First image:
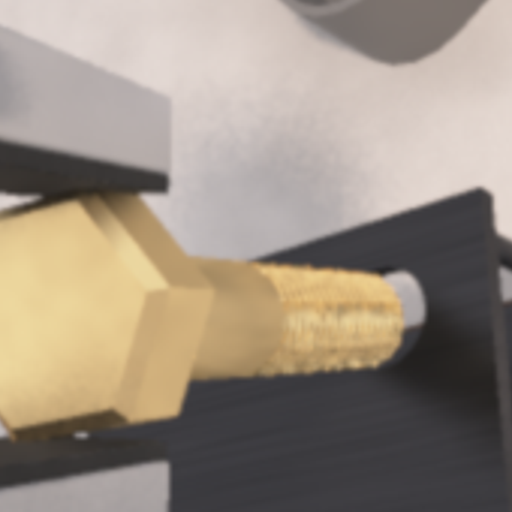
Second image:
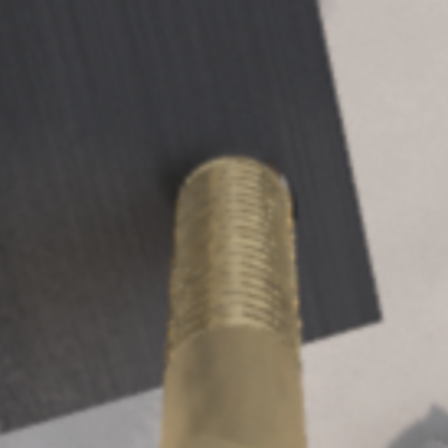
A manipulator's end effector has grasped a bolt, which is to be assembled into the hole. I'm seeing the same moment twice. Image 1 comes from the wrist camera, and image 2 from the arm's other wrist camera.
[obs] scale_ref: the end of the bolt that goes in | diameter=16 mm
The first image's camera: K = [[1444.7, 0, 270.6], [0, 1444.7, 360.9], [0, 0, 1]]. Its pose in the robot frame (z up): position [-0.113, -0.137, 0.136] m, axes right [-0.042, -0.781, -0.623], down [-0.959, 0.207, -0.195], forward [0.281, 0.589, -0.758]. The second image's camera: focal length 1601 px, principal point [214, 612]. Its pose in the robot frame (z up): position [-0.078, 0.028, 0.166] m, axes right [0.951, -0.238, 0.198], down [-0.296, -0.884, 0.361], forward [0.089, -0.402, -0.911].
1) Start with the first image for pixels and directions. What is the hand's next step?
Swing the bolt's rear end 7° up in the image and 18° farther from the camera, pivoting on its tip. Move the bolt 1.6 mm up in the image and 0.5 mm closer to the camera. Then push it straight in.
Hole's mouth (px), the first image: [380, 317]
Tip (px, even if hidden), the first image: [360, 320]
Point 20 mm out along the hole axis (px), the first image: [307, 289]
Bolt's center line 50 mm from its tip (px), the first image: [226, 318]
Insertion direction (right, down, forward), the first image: [0.62, 0.19, 0.76]
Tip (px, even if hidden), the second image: [233, 210]
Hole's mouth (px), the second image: [236, 213]
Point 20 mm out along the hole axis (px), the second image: [270, 234]
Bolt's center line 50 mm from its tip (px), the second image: [233, 394]
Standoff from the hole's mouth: 4.2 mm
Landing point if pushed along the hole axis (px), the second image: [227, 206]
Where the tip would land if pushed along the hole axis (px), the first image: [374, 325]

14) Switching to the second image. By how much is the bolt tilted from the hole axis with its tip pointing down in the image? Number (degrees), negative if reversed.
-16

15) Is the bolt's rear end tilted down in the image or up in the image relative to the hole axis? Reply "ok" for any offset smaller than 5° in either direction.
Down

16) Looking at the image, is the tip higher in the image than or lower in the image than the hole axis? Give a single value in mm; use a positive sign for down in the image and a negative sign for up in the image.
-0.9
